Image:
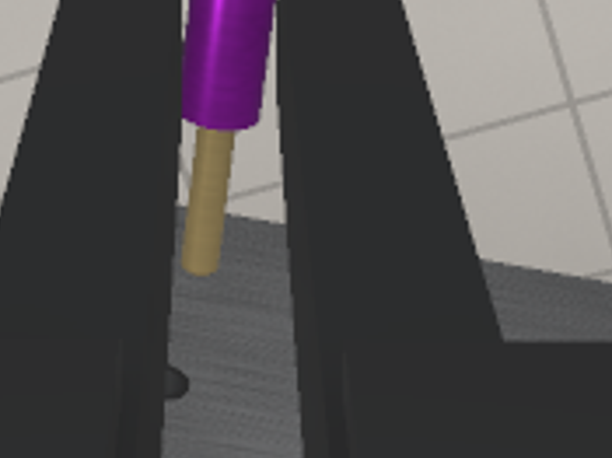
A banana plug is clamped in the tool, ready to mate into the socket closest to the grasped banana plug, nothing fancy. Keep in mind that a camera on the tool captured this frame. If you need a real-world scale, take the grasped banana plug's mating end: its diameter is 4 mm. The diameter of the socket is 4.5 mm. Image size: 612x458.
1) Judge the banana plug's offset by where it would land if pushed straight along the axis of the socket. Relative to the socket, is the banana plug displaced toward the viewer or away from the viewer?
Away from the viewer
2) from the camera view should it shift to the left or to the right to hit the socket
to the left
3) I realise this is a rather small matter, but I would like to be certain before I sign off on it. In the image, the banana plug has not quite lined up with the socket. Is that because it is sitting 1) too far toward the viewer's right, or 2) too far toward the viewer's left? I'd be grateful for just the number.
1
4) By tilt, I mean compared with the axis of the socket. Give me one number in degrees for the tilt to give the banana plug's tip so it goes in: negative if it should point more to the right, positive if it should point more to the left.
+3°
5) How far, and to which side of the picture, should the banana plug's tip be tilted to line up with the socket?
3° to the left
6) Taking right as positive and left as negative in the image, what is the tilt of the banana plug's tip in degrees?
3°
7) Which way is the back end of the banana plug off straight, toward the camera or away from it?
Away from the camera, by 2°.
